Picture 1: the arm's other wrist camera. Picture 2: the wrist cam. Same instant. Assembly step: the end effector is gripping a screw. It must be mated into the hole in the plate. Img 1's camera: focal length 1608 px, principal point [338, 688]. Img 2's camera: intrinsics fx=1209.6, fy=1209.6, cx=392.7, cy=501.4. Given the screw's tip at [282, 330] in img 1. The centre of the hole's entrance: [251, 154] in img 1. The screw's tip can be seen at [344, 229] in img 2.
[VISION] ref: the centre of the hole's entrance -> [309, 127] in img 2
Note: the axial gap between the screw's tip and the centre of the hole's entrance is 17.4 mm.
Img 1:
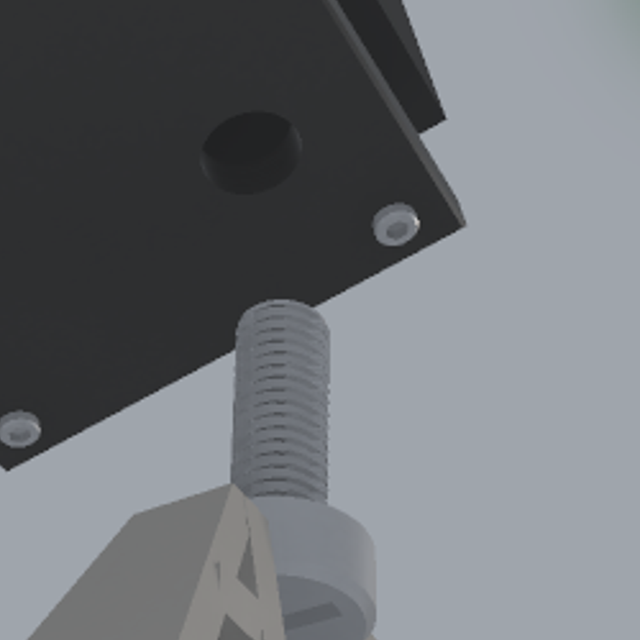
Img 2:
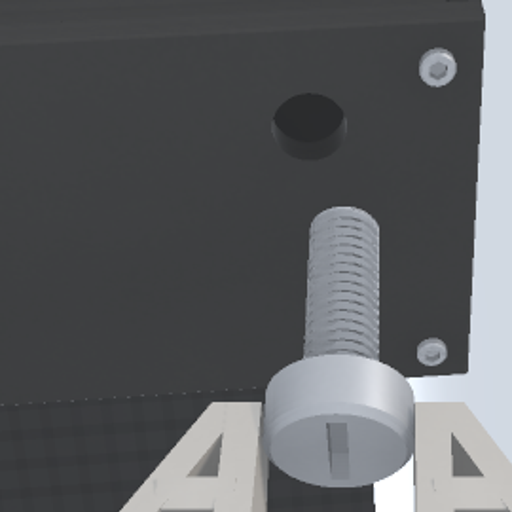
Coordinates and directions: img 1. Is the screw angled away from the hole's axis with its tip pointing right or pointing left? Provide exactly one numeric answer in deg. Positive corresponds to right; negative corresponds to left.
12

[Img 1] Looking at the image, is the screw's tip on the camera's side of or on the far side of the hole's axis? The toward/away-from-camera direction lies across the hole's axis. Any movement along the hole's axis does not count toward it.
Far side

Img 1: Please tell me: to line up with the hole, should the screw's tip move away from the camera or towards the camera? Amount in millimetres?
Towards, 3.6 mm
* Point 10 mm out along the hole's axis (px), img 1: [273, 233]
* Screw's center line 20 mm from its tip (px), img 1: [278, 522]
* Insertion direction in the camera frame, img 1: [-0.21, -0.84, 0.50]
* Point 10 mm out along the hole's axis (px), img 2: [313, 174]
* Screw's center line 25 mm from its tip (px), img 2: [339, 414]
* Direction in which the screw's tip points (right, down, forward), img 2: [0.00, -0.86, 0.51]
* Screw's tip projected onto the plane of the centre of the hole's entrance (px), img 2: [335, 144]
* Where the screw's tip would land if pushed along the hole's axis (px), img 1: [244, 189]

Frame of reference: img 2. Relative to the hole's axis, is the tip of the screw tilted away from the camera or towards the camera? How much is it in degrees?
Towards, 11°

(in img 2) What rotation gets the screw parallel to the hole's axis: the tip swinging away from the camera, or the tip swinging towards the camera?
Away

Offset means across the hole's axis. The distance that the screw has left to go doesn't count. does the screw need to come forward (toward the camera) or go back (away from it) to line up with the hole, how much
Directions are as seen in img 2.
forward, 2.5 mm

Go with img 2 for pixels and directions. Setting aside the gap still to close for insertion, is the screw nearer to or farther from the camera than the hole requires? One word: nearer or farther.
farther
